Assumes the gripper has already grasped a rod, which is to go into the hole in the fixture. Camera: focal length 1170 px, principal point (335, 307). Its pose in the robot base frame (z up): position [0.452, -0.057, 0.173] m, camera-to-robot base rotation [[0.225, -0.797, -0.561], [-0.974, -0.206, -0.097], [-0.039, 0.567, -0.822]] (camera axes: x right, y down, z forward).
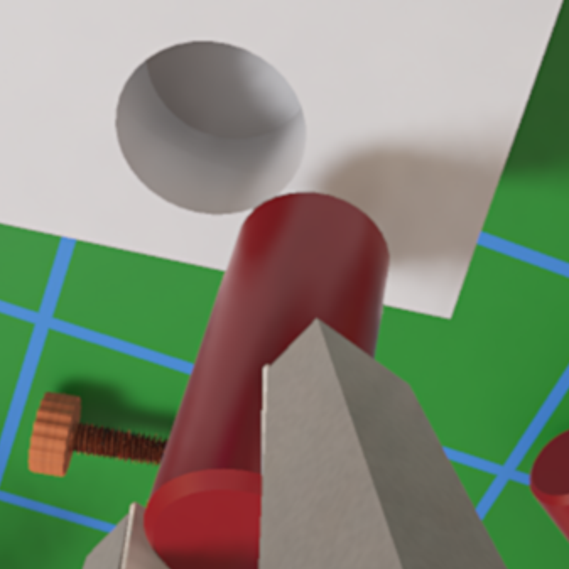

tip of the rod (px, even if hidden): (314, 250)
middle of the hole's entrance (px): (210, 131)
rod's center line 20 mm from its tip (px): (286, 363)
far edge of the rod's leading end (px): (303, 299)
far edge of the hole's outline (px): (198, 213)
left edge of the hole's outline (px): (115, 112)
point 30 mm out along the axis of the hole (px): (172, 265)
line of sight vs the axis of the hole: 27 degrees
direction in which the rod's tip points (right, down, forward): [0.13, -0.63, 0.76]
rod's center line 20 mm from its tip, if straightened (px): (303, 350)
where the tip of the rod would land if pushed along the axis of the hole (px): (318, 211)
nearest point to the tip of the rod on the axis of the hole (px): (200, 167)
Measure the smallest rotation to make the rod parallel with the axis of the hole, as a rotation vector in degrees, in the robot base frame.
[4, 6, 0]
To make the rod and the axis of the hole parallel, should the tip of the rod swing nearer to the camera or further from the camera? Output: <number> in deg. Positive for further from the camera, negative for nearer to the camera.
6
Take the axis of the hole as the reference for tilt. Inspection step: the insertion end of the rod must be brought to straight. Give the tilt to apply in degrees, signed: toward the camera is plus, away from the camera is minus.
-6°
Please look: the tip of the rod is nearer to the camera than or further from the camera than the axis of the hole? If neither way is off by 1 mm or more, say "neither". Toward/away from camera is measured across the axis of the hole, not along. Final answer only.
further
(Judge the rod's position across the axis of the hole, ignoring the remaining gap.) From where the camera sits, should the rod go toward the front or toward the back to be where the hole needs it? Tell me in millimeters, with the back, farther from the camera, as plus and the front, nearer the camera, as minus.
-8 mm
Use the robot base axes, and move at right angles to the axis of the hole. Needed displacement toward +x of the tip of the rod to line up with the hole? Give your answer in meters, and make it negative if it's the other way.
0.008
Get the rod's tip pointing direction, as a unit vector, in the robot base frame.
[0.11, -0.07, -0.99]
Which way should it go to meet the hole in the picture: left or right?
Left
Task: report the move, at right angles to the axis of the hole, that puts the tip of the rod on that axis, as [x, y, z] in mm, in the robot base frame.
[7.5, 14.9, 0.0]
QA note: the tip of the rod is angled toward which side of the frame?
Right
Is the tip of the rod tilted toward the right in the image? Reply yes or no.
yes
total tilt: 8 degrees
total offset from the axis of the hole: 0.017 m
